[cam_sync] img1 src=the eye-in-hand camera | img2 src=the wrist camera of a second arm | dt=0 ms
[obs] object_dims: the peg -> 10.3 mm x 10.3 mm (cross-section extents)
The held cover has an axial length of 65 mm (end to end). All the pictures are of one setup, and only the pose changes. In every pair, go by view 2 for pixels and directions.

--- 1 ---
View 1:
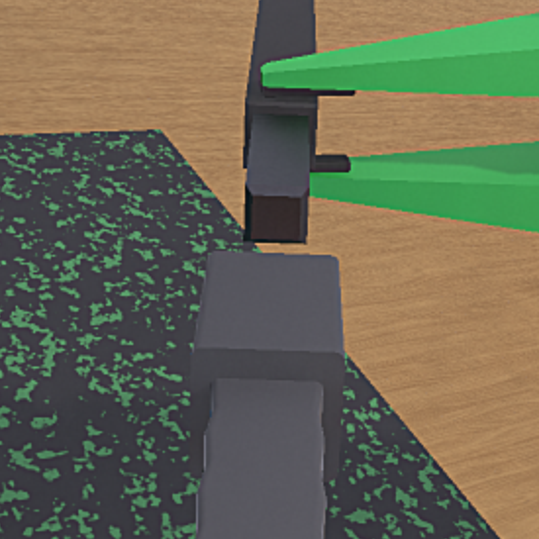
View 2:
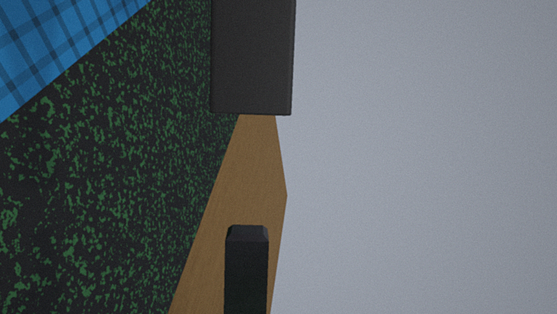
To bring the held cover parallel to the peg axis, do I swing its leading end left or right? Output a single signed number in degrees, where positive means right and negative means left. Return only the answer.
0
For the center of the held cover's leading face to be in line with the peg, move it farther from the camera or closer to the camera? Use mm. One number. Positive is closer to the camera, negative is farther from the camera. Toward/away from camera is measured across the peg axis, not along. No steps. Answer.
0.0
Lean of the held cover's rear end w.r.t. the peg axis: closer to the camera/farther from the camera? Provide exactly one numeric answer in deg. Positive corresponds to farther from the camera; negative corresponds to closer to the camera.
0
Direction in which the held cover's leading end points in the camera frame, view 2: [-0.03, 0.99, 0.15]

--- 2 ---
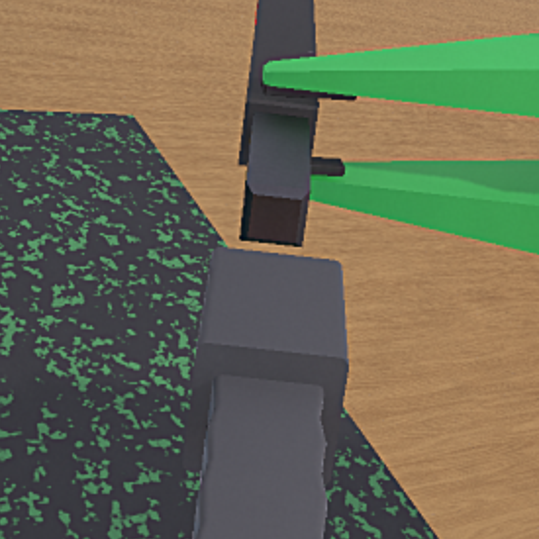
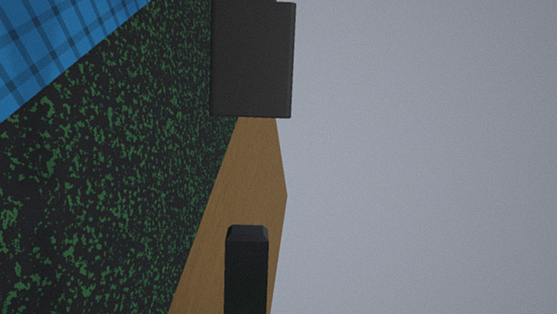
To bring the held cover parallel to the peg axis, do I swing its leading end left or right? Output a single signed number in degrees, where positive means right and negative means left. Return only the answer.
0
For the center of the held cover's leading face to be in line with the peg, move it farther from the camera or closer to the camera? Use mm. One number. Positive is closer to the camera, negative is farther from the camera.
0.0
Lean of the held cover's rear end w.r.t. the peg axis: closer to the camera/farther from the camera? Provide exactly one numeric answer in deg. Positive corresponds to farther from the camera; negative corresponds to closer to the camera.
0
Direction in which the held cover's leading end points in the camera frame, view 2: [-0.04, 0.99, 0.14]

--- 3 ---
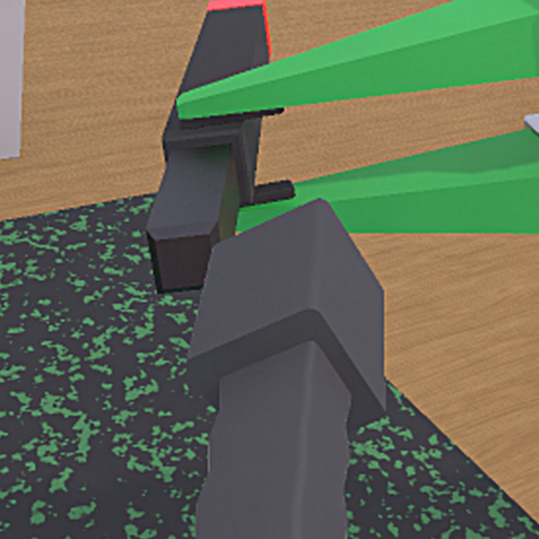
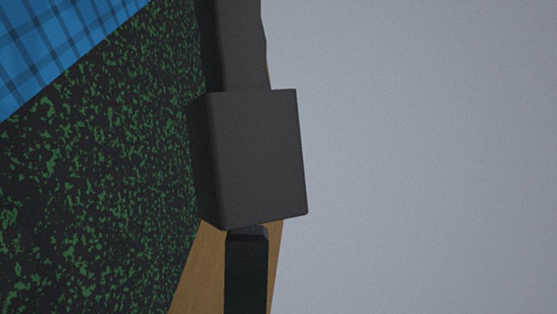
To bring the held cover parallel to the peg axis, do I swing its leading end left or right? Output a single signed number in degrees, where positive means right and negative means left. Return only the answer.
-8
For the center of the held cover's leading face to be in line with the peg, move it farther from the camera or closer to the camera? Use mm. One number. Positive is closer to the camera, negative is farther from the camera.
-16.2
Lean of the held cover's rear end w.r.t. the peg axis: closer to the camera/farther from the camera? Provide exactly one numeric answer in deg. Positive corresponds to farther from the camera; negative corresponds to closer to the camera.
4
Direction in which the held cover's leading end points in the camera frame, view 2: [0.11, 0.99, 0.08]

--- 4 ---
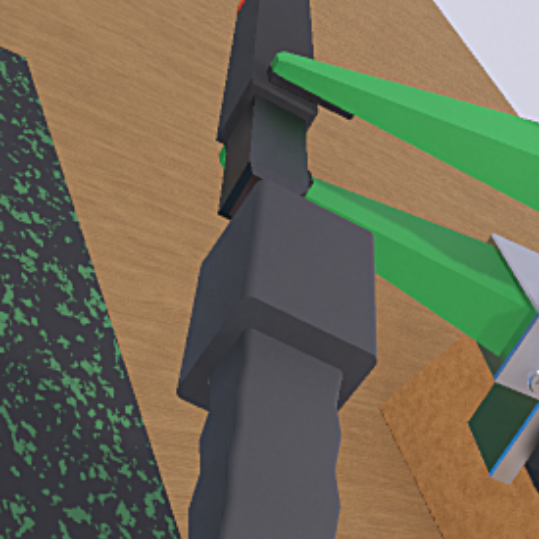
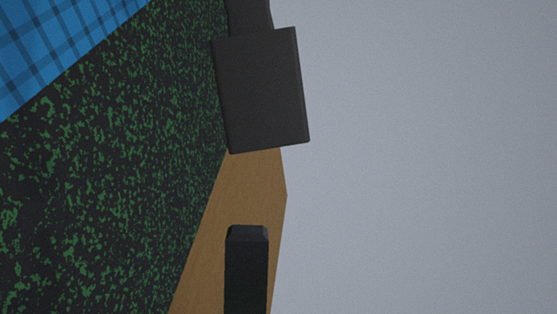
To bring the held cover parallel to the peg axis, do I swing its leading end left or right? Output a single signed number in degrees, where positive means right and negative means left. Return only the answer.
-11
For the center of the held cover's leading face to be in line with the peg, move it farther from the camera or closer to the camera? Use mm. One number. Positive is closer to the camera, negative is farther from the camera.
-1.6
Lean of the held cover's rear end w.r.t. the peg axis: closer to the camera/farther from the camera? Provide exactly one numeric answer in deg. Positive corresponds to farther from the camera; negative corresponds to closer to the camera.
-3
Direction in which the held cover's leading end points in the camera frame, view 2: [0.16, 0.97, 0.19]

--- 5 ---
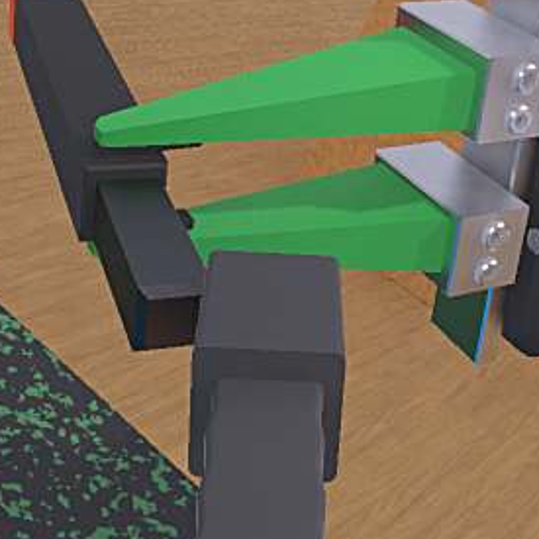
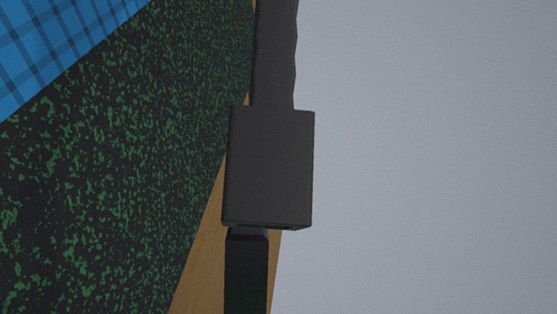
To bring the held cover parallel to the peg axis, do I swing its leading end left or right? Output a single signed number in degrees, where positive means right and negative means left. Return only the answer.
2
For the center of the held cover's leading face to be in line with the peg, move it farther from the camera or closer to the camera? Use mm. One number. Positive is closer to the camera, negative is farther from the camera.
-12.1
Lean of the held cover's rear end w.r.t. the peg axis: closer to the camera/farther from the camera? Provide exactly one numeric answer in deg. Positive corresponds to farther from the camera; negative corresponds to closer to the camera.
20
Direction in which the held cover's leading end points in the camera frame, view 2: [-0.06, 0.98, -0.20]

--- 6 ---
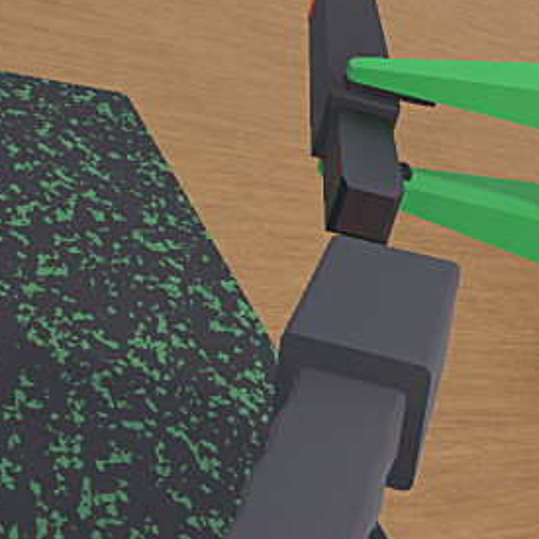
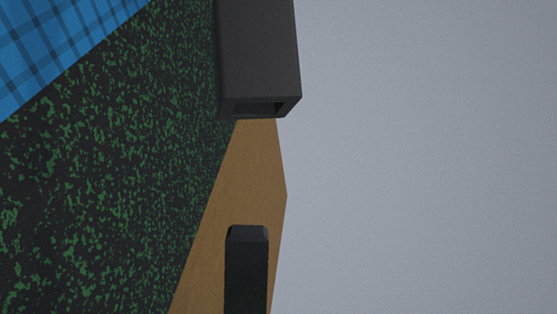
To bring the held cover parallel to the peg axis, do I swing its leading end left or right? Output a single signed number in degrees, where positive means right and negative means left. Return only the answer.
-6
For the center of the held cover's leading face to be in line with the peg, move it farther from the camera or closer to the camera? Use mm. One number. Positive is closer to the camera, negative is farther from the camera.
-1.1
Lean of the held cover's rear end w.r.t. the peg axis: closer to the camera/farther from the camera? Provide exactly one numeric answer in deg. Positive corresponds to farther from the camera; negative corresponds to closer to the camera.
14
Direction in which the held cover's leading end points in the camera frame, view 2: [0.08, 0.99, -0.10]
